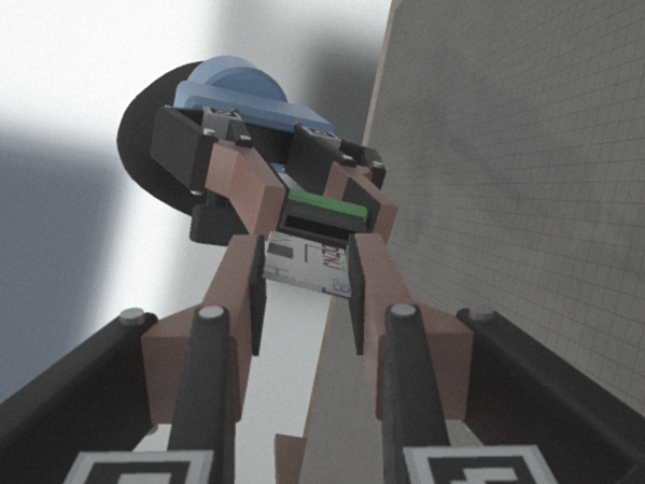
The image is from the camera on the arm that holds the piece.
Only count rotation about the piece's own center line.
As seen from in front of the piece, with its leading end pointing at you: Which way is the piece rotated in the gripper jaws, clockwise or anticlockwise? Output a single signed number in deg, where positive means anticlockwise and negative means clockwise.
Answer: 16
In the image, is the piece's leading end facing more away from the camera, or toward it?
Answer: away
